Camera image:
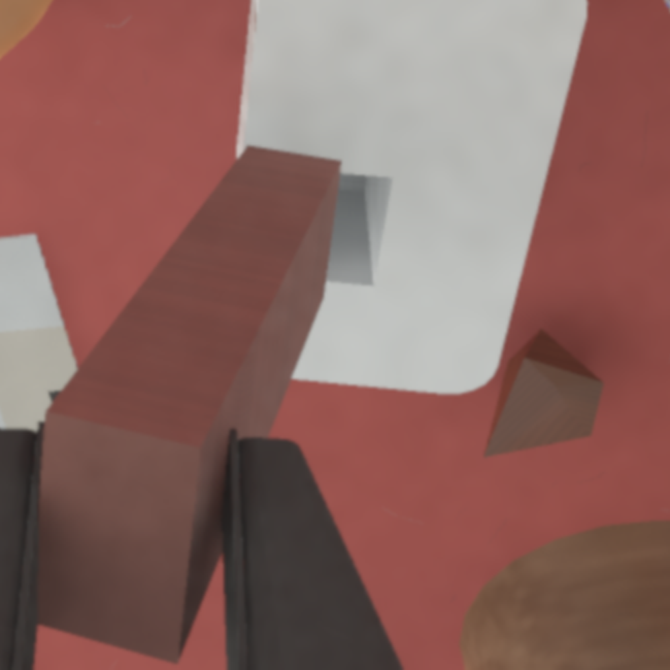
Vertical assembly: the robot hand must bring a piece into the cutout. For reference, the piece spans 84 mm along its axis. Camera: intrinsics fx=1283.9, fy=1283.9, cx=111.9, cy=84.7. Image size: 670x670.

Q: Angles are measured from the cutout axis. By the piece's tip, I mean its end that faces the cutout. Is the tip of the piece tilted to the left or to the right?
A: The tip is tilted to the right.
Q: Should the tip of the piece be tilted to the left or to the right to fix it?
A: The tip should be tilted to the left.
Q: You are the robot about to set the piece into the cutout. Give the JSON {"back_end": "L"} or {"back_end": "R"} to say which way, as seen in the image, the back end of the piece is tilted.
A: {"back_end": "L"}
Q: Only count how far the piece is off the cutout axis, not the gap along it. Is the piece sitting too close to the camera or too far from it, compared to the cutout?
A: Too close
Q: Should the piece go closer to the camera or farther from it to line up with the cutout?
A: Farther
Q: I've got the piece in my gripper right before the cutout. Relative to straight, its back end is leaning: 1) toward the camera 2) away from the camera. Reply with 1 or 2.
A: 1
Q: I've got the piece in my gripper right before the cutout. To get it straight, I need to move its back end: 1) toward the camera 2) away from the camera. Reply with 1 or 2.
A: 2
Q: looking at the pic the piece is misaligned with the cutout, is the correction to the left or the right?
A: to the right
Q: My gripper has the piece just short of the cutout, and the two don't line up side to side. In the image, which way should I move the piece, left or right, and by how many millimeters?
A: Right, 8 mm
